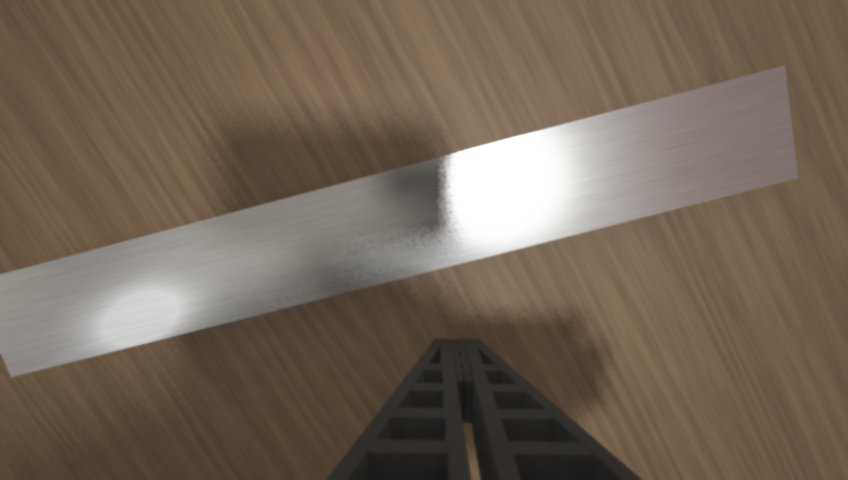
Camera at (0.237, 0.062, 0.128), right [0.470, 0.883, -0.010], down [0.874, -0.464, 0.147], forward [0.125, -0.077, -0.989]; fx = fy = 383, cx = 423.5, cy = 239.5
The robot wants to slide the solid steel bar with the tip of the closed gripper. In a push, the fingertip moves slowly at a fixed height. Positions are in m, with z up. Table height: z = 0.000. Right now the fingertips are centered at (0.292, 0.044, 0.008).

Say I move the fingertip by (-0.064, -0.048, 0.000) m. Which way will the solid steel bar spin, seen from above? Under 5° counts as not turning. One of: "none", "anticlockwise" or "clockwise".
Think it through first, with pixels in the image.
The push goes from (456, 356) to (231, 254).
In the image, it goes mostly left.
The center of mass is at (374, 229).
The push's line passes below the center of mass.
Pushing left, below the center of mass, turns it clockwise.
Answer: clockwise

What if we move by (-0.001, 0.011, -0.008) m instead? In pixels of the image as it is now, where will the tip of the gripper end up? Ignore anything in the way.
(481, 329)

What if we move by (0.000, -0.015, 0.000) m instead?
(415, 376)

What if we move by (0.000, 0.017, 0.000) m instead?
(501, 334)

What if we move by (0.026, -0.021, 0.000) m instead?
(437, 444)
